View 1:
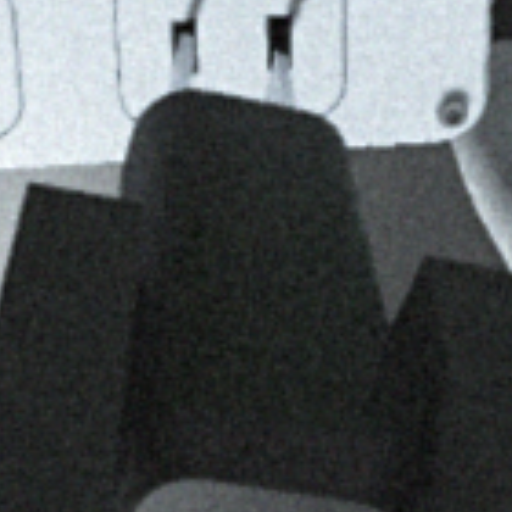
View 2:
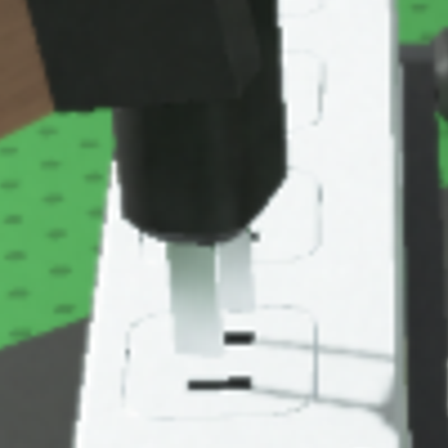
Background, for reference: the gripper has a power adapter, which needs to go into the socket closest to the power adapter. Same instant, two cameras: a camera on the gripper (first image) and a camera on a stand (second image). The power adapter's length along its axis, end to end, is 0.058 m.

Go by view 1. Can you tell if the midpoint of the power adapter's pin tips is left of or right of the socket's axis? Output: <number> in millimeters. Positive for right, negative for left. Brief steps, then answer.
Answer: Tip at [228, 64], socket at [232, 45]
Gap along the axis ≈ 3.7 mm
Pushed straight in, it lands at [227, 48]
Its miss has a component of 4.6 px left
Scale that way ≈ 7.49 px/mm
Offset = 4.6 / 7.49 = 0.6 mm
=> -0.6
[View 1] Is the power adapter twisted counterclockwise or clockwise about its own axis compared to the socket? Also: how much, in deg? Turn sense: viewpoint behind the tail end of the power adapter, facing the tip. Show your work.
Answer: Across its tip, its midline runs from [175, 53] to [281, 75]
Matched to the socket, that would run from [173, 67] to [283, 61]
So it's rolled about 17° clockwise
=> clockwise, 17°
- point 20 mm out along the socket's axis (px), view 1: [239, 145]
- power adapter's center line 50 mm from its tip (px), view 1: [251, 444]
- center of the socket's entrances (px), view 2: [221, 361]
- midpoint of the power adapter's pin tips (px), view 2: [216, 333]
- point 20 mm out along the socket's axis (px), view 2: [210, 217]
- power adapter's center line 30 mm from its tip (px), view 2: [199, 113]
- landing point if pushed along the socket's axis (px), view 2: [218, 359]
